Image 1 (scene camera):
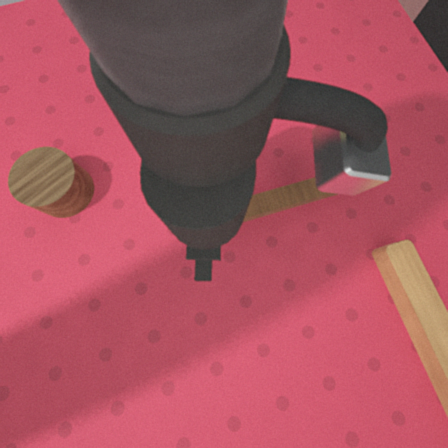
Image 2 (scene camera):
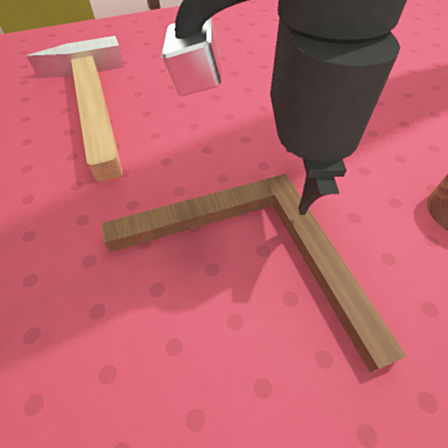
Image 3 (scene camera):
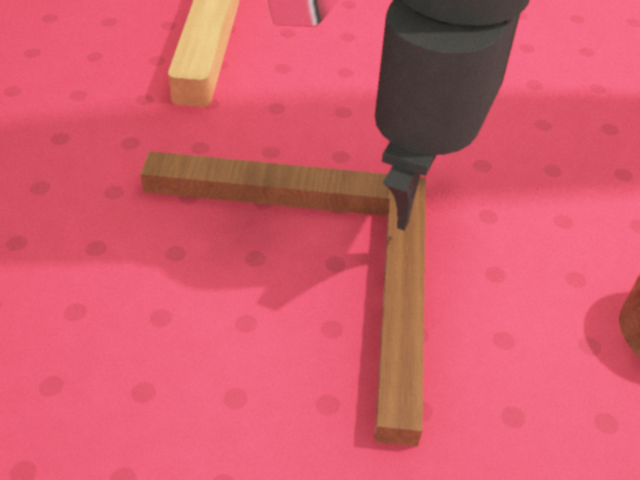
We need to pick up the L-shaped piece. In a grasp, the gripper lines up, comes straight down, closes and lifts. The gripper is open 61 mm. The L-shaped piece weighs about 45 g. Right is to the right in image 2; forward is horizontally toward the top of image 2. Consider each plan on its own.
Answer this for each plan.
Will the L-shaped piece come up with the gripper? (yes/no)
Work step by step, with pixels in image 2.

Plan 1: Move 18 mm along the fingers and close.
Open fingertips: (285, 168) and (296, 222)
Their height above the table: 6 mm
Way in: a finger hits the L-shaped piece at (300, 217).
Answer: no

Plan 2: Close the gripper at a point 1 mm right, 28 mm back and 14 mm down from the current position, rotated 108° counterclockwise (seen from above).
Open fingertips: (260, 227) and (331, 206)
Their height above the table: 10 mm
Way in: clear.
The fingers overlap it by 4 mm from their tips.
Width at the pads: 18 mm
Once gripped, the pads press on it head-on.
Weight: about 45 g
Center of mass: (256, 234), 37 mm horizontally from the middle of where it's gripped
The pads can hold that.
Answer: yes

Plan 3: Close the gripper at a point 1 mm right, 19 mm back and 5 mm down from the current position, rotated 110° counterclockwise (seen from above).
Open fingertips: (261, 211) and (331, 189)
Their height above the table: 19 mm
Way in: clear.
Between the pads: nothing. They close 6 mm short of it.
Answer: no

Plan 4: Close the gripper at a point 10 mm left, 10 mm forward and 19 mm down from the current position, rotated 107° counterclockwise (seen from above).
Open fingertips: (244, 193) and (308, 176)
Their height above the table: 5 mm
Way in: a finger hits the L-shaped piece at (244, 189).
Answer: no
